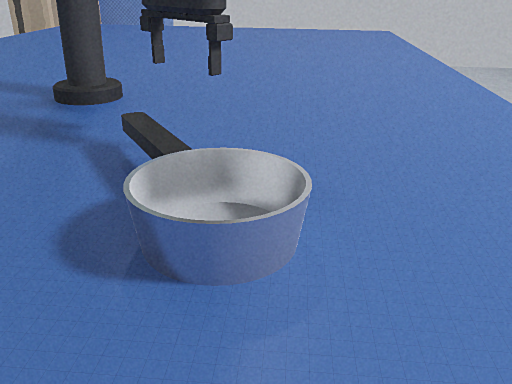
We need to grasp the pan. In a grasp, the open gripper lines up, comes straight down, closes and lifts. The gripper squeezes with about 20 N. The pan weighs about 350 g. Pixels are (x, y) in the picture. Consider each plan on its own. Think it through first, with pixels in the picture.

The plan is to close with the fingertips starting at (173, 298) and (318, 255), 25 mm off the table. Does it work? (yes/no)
Way in: clear.
Between the pads: nothing. They close 14 mm to the side of it.
Answer: no

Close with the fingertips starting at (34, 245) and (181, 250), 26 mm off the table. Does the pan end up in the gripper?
Way in: a finger hits the pan at (180, 221).
Answer: No
